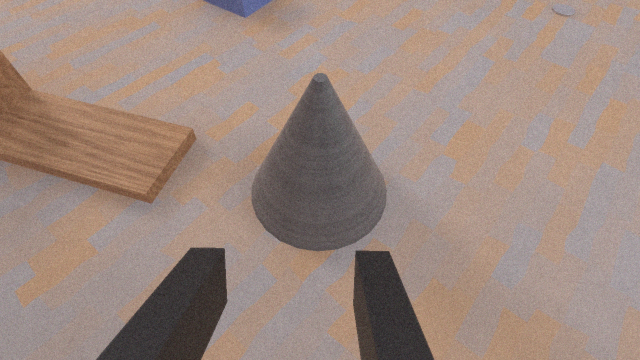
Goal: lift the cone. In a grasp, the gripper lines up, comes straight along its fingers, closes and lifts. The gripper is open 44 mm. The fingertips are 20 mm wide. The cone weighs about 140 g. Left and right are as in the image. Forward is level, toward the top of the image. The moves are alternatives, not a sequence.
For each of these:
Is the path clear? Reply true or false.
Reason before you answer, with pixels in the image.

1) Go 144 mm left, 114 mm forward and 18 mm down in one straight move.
Path of the gripper's tip: (290, 275) to (51, 93)
Height above the table: 59 mm to 41 mm
Nothing is in the way.
Answer: true

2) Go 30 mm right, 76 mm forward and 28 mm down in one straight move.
Path of the gripper's tip: (290, 275) to (356, 157)
Height above the table: 59 mm to 31 mm
After 63 mm, a finger hits the cone at (295, 161).
Answer: false
